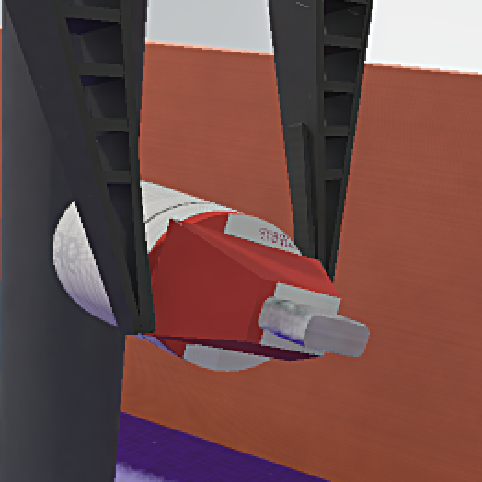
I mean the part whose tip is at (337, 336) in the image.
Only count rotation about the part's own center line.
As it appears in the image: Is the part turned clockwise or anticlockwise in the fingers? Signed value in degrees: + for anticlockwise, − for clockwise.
-14
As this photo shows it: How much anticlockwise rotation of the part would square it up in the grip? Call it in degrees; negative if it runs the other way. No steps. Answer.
14
